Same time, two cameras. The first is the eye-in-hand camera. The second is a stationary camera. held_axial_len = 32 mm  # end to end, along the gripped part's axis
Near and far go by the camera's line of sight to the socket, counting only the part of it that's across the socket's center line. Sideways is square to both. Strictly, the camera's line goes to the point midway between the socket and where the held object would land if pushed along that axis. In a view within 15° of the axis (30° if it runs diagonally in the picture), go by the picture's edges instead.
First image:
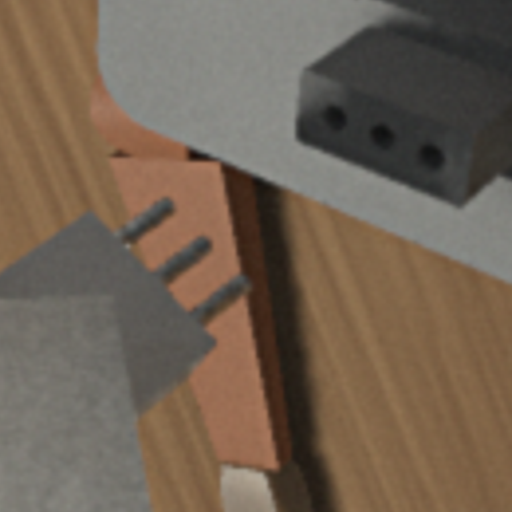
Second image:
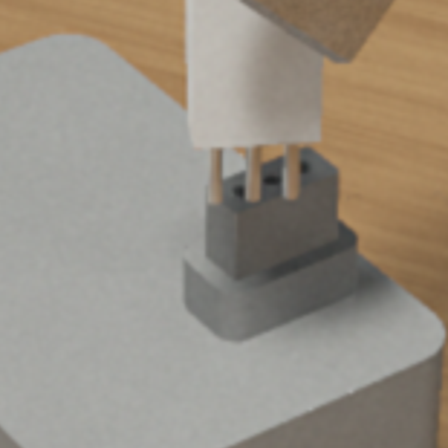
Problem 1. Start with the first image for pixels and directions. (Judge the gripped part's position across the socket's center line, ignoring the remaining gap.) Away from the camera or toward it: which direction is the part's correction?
Toward the camera.
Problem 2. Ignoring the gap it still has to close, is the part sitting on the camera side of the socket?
No
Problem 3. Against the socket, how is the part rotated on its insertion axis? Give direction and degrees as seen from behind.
Clockwise 28.1°
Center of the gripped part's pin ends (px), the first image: (204, 244)
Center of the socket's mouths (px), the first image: (381, 138)
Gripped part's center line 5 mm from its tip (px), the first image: (159, 278)
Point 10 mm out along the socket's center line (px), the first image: (294, 205)
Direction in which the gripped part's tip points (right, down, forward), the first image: [0.63, -0.39, 0.67]
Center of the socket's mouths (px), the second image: (272, 178)
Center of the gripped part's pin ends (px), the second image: (253, 197)
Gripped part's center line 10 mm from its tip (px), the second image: (254, 104)
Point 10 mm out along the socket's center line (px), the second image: (274, 89)
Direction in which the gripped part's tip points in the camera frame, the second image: [0.00, 0.72, 0.69]
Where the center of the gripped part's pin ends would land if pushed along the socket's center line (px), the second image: (252, 253)
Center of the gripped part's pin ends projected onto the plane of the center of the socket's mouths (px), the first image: (258, 204)
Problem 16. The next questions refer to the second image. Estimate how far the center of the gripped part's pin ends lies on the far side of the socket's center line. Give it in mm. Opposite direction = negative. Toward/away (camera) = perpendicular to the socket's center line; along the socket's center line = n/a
-12.0
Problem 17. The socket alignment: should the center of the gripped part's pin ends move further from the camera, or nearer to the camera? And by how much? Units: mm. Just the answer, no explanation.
12.0 mm further
